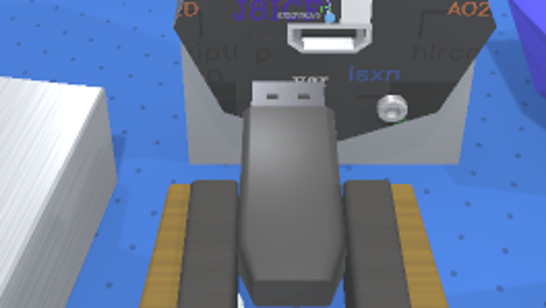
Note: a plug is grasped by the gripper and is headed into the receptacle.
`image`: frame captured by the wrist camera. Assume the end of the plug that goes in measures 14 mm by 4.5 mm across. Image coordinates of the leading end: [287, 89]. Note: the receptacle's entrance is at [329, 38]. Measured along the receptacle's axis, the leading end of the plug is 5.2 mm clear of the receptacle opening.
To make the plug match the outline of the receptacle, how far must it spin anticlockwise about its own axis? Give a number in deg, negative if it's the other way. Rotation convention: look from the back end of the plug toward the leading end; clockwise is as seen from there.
0
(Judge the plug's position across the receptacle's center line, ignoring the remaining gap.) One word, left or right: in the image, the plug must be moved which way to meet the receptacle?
right
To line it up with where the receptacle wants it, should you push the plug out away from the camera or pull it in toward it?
Pull in
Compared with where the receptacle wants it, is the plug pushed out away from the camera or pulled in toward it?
Pushed out
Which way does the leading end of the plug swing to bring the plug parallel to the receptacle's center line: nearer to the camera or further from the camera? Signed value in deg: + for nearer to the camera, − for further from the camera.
0
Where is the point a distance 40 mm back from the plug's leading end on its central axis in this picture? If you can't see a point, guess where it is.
[291, 272]
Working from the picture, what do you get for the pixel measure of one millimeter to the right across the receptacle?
5.0
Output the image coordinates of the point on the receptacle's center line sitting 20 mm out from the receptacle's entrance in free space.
[336, 111]
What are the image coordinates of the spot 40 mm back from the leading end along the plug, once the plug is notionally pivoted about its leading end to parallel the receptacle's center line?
[291, 272]
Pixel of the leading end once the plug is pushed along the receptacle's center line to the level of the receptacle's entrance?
[287, 72]
